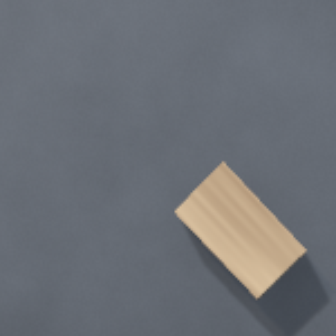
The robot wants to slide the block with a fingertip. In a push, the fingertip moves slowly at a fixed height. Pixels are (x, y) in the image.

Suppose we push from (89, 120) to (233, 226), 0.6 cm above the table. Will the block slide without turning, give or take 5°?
Yes
